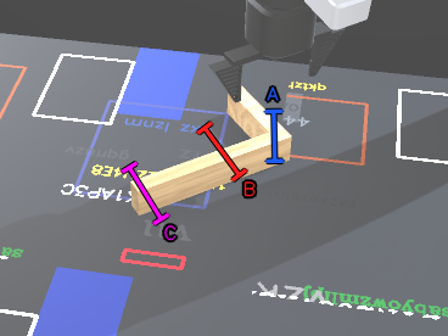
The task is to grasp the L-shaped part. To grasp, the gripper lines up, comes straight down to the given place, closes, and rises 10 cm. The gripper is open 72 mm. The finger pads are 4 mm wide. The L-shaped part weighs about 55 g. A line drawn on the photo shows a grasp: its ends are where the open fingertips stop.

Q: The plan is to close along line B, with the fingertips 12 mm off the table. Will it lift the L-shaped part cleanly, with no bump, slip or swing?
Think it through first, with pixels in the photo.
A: Open fingertips: [204, 128] and [239, 175]
Way in: clear.
The fingers overlap it by 16 mm from their tips.
Width at the pads: 13 mm
Once gripped, the pads press on it head-on.
Weight: about 55 g
Center of mass: [226, 153], 14 mm horizontally from the middle of where it's gripped
The pads can hold that.
Answer: Yes
